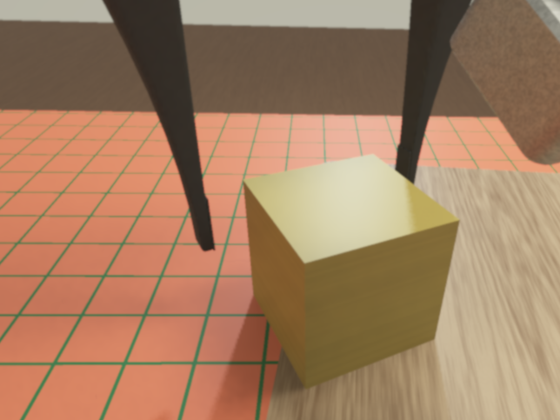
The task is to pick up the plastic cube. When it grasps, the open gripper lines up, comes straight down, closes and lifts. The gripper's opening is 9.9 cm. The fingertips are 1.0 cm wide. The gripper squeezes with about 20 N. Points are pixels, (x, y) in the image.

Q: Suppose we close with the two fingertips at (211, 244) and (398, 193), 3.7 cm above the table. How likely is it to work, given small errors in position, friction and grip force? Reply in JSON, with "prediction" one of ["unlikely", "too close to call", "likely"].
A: {"prediction": "too close to call"}
